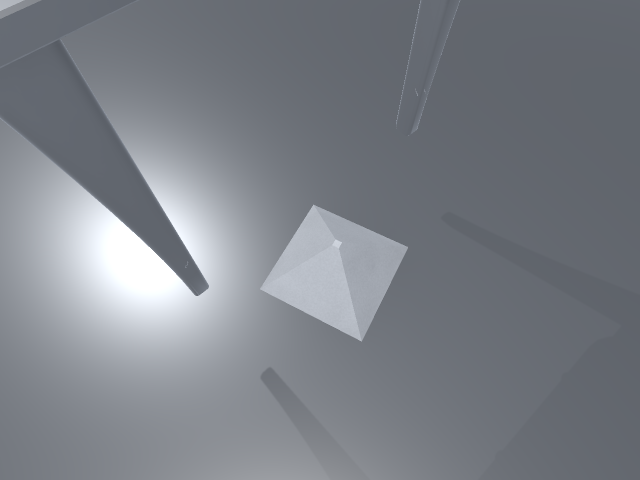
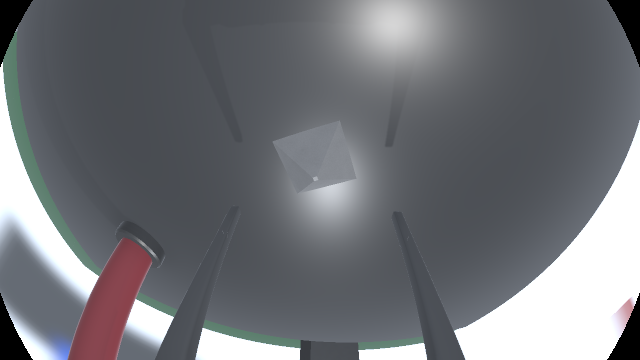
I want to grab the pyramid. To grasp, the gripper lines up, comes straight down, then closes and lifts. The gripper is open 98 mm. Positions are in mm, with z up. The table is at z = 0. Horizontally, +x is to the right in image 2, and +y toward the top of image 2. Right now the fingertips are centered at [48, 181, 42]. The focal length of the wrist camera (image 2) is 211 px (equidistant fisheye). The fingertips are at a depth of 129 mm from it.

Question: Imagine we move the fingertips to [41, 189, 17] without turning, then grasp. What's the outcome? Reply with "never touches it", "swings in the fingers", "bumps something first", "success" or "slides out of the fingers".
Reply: slides out of the fingers

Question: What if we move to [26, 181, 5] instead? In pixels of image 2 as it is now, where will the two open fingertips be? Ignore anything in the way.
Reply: [228, 177] and [352, 181]

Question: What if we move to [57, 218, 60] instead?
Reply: [227, 177] and [434, 184]

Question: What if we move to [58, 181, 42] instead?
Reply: [253, 210] and [405, 214]

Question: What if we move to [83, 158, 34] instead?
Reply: [296, 226] and [424, 226]
